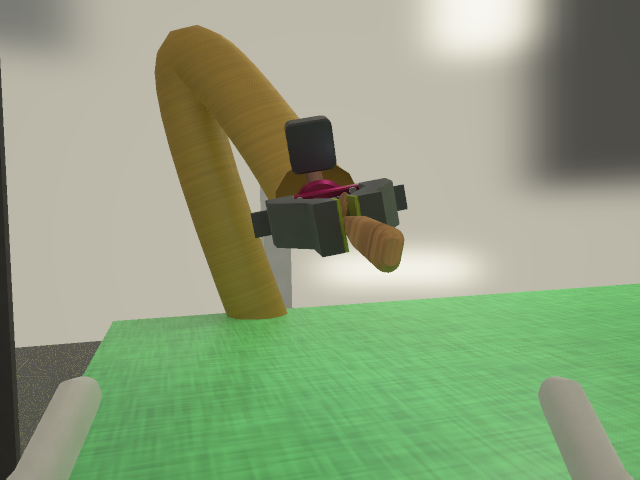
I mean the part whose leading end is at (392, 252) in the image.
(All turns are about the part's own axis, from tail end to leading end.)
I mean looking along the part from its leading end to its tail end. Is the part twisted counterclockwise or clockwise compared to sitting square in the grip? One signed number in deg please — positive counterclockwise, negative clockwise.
-20.6
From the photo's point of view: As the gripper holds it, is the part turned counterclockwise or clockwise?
clockwise
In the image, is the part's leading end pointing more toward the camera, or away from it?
toward
